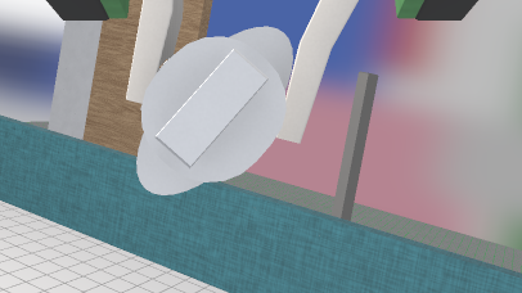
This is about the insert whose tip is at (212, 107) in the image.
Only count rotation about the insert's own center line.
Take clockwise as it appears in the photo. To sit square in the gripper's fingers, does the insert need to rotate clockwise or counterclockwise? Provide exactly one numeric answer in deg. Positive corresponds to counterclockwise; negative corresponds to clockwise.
27
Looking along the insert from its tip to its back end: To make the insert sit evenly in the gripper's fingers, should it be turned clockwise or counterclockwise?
Counterclockwise
